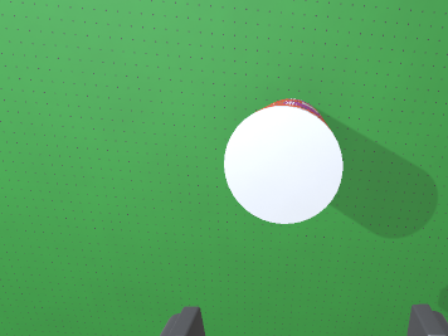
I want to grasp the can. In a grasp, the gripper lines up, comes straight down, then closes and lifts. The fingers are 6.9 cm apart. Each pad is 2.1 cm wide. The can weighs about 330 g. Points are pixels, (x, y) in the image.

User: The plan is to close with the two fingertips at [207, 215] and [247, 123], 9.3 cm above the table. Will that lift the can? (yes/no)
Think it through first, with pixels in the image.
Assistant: Way in: a finger hits the can at [237, 127].
Answer: no
